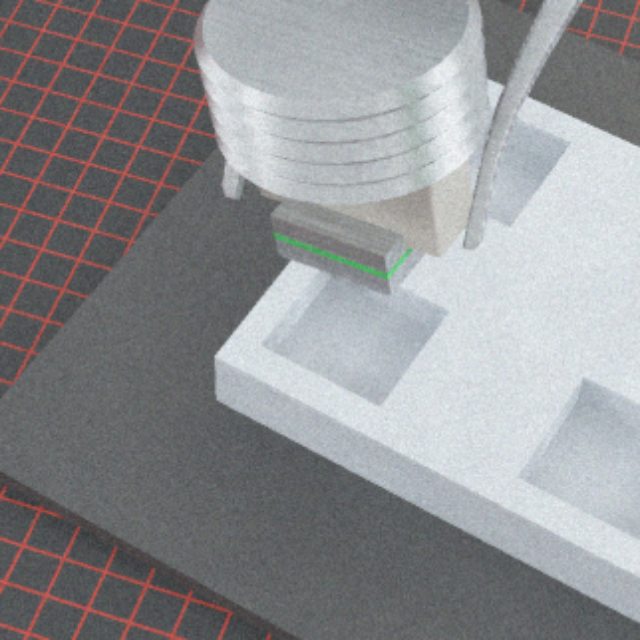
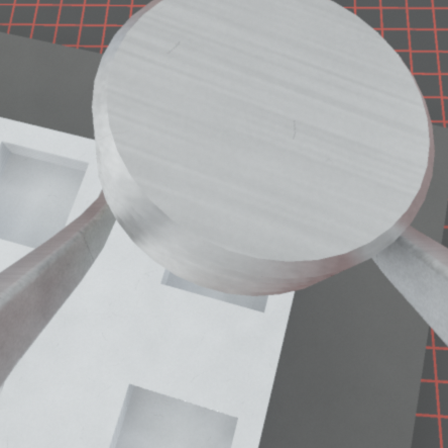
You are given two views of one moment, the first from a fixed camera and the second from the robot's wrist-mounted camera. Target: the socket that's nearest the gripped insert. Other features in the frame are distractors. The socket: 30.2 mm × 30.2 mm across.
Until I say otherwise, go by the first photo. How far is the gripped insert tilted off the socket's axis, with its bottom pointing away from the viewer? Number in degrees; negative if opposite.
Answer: -6
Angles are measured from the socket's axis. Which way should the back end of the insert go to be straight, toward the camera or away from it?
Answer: Toward the camera, by 6°.
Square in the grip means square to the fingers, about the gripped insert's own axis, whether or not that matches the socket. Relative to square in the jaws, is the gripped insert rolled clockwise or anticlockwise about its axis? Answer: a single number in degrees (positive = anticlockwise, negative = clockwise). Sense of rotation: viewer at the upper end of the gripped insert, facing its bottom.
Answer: -19
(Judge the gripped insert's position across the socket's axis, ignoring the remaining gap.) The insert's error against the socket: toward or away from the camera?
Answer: Toward
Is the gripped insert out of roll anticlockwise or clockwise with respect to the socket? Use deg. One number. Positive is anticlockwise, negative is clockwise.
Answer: -2
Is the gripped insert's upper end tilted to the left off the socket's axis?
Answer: yes
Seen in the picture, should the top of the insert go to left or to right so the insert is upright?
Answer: right
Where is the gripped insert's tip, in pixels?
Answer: [371, 235]
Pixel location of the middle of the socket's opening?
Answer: [355, 327]
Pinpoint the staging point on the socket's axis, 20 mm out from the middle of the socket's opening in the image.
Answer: [359, 269]
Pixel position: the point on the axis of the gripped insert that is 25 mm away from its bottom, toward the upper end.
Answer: [355, 141]
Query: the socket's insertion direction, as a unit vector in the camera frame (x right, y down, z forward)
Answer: [-0.02, 0.54, 0.84]
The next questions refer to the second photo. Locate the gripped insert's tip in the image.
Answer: [214, 206]
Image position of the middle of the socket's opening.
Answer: [225, 247]
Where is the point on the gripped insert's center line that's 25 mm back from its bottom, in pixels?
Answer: [234, 172]
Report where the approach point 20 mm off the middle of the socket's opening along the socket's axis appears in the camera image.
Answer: [224, 226]
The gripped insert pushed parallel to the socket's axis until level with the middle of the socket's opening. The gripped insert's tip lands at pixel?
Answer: [218, 245]
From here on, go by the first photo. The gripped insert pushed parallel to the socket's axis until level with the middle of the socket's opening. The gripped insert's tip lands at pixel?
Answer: [363, 332]
